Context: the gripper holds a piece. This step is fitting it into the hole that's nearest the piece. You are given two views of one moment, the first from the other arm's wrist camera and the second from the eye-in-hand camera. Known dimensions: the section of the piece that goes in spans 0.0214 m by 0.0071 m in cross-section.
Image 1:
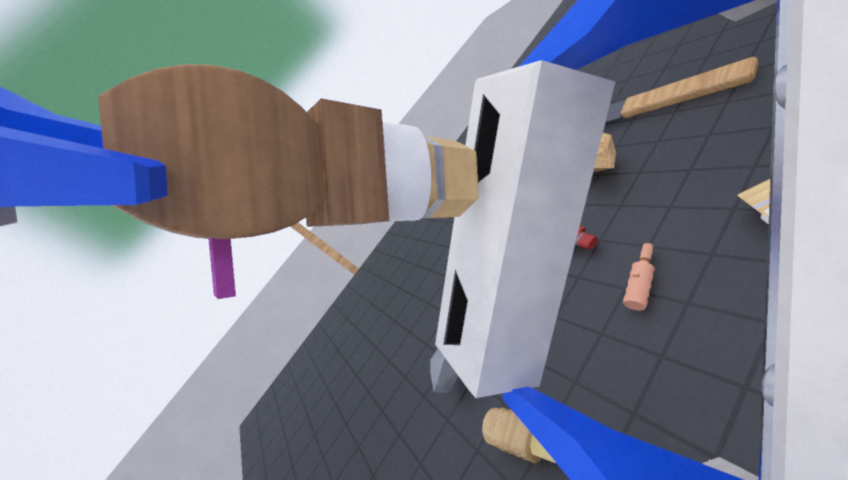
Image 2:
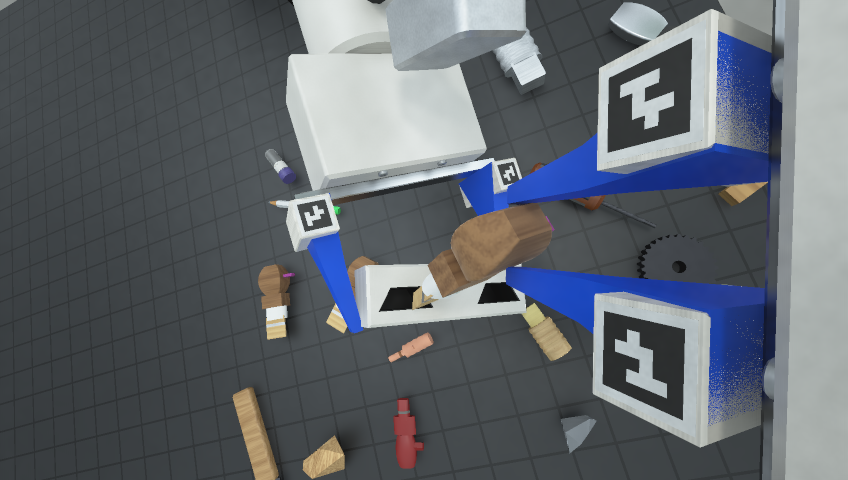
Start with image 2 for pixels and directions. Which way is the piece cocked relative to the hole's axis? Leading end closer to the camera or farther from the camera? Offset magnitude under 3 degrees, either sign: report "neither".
neither

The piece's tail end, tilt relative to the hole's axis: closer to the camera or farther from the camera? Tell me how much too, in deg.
farther, 2 degrees

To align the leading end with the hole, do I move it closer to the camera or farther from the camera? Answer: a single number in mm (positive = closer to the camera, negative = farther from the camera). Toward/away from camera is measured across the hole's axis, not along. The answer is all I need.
9.2

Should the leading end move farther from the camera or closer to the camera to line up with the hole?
closer

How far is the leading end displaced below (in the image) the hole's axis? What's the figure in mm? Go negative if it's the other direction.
-0.2

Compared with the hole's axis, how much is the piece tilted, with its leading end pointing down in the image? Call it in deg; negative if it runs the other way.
15

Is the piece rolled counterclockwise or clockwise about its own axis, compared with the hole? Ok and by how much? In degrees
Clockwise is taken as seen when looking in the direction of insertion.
counterclockwise, 16 degrees
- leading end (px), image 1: (468, 177)
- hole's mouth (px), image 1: (484, 144)
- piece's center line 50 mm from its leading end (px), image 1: (276, 166)
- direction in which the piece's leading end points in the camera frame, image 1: [0.79, -0.08, 0.60]
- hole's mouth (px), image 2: (406, 298)
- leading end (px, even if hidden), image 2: (427, 296)
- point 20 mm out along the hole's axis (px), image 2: (423, 296)
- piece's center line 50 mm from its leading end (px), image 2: (485, 252)
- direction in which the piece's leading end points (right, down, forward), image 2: [-0.39, 0.42, 0.82]
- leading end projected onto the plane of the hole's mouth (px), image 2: (424, 296)
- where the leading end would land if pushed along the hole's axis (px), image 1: (479, 178)

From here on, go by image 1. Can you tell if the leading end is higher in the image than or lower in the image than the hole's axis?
lower

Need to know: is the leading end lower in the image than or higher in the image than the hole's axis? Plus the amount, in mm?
lower, 9.2 mm

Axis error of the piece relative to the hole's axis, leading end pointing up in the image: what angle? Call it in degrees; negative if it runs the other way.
1
